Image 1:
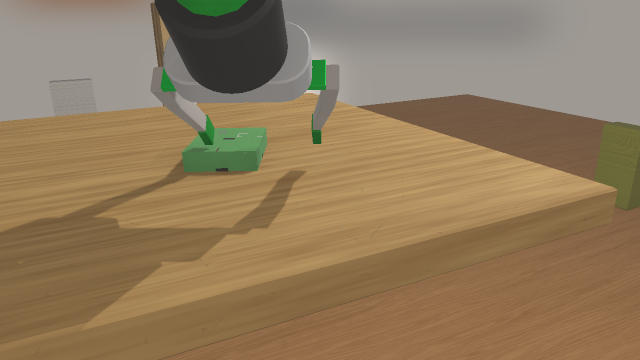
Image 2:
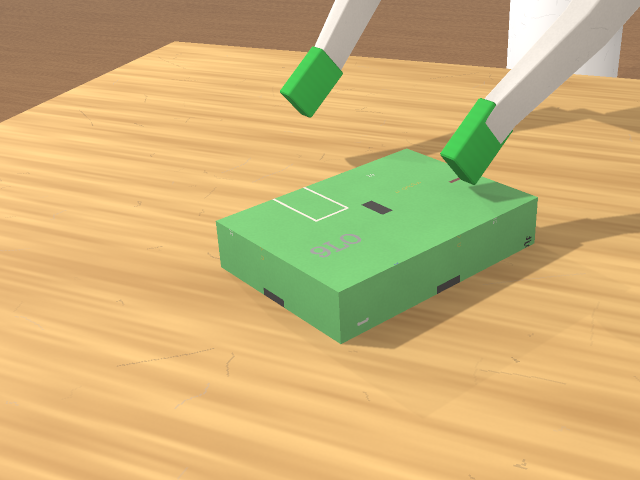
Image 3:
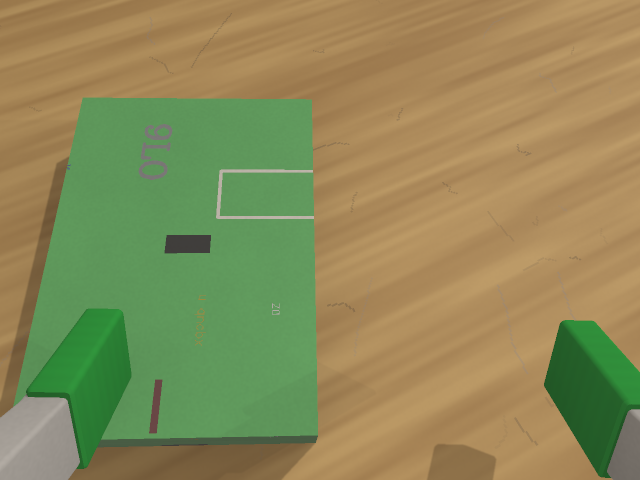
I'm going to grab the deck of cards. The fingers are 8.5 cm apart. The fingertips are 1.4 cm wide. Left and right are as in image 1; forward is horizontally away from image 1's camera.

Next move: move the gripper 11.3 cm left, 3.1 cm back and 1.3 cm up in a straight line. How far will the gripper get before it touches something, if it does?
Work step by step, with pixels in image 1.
Path of the gripper's tip: (263, 135) to (114, 131)
Height above the table: 2.6 cm to 3.9 cm
Nothing is in the way.
Answer: All the way
